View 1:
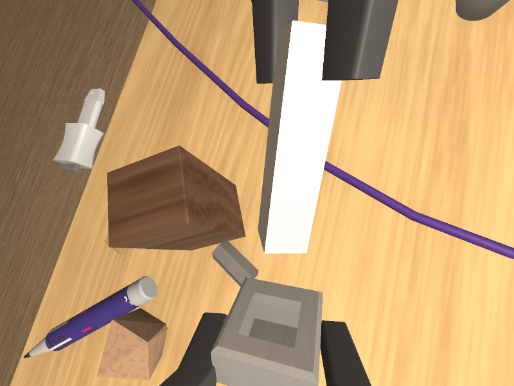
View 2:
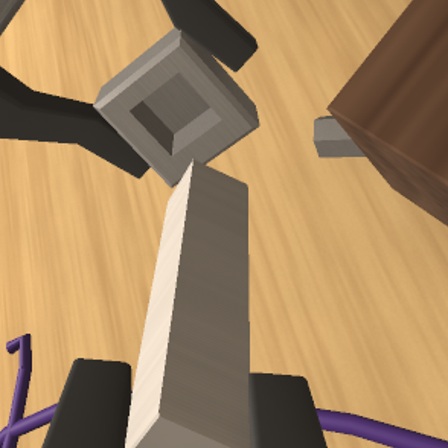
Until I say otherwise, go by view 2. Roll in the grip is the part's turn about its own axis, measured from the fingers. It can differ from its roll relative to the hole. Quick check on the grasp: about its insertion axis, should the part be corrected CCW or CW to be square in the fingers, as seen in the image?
CCW
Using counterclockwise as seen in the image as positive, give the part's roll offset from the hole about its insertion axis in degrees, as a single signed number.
24
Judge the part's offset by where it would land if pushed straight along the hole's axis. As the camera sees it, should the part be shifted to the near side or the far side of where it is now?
the near side
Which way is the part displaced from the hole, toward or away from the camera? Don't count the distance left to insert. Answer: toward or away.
away
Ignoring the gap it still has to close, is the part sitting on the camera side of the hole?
No
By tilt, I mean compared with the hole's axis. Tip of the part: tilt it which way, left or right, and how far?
3° to the left
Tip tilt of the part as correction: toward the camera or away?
As correction, the tip should be tilted 5° away from the camera.
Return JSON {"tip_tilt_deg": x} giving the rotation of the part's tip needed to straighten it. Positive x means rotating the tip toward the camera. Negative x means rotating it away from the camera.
{"tip_tilt_deg": -5}
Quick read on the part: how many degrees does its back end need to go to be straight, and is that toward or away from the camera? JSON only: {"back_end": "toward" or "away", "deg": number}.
{"back_end": "toward", "deg": 5}
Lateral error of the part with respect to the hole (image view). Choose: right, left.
Right
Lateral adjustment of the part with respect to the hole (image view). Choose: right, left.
Left
